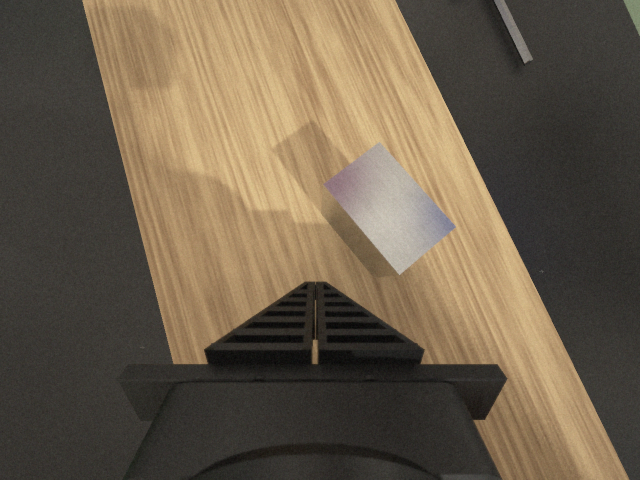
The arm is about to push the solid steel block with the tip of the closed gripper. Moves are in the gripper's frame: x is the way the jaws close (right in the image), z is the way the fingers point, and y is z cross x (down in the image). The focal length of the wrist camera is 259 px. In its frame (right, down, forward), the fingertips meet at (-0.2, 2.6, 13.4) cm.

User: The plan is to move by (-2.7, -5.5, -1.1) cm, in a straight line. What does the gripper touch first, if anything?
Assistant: Nothing
